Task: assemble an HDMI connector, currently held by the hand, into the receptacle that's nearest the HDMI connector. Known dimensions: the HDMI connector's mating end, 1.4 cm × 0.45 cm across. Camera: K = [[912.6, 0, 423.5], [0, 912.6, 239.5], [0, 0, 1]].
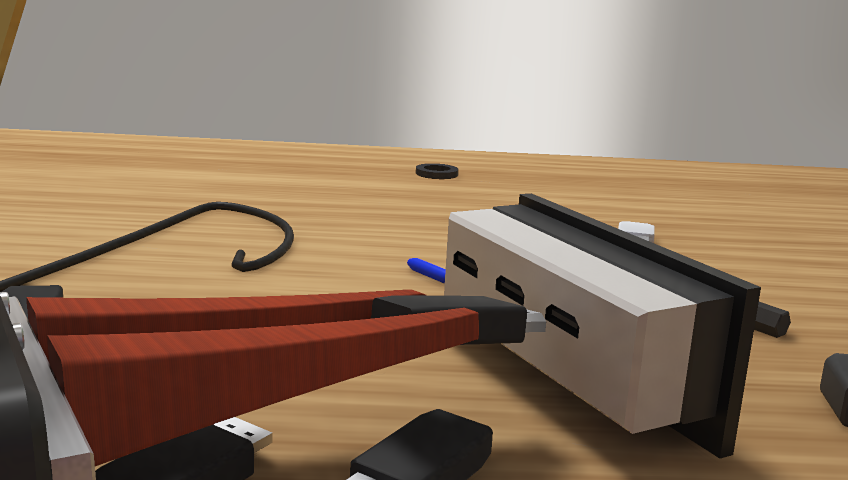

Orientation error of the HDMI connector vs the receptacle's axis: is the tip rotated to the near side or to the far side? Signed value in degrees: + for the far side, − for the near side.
9
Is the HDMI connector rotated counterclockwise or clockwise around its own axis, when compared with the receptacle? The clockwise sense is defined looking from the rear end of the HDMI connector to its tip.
counterclockwise
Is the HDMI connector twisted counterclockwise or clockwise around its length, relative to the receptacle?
counterclockwise
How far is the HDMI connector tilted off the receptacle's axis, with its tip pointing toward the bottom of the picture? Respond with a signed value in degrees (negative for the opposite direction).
6
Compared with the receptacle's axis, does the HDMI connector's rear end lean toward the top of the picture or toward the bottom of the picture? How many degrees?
up, 6°
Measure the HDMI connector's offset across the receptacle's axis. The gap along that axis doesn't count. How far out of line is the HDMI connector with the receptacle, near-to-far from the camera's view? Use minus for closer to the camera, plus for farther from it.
+4 mm
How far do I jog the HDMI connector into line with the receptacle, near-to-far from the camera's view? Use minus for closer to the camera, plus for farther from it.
-4 mm
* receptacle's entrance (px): (561, 319)
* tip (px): (528, 318)
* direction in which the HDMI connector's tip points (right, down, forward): [0.82, 0.04, 0.58]
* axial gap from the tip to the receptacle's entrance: 8 mm
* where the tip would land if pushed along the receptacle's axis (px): (552, 314)
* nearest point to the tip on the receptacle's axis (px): (538, 323)
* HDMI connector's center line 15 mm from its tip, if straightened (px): (480, 326)
